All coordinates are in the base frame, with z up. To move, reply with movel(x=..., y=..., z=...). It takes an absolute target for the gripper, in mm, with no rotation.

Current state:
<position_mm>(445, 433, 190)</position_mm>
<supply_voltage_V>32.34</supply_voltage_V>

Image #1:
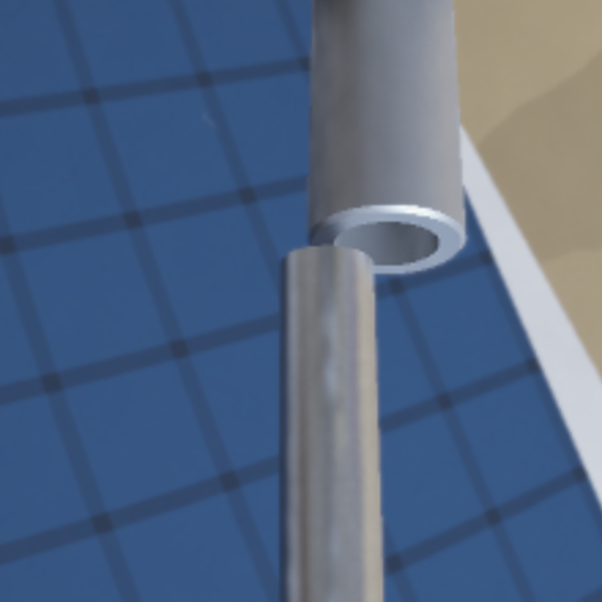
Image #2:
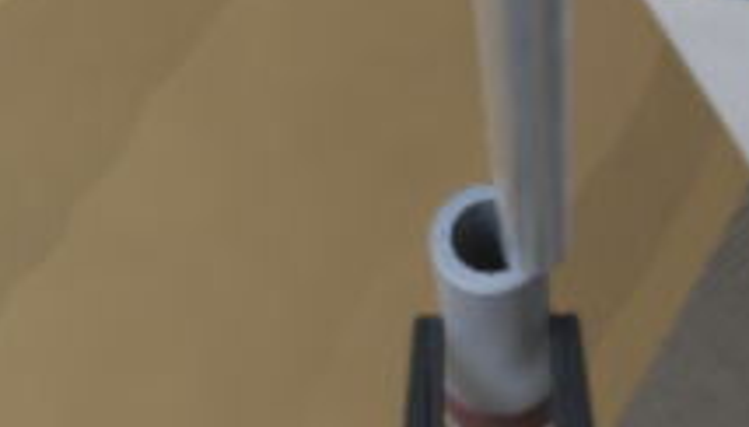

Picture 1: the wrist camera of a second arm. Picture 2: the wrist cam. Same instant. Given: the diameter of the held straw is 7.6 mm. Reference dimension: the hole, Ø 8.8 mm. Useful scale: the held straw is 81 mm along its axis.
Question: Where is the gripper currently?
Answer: (445, 433, 190)
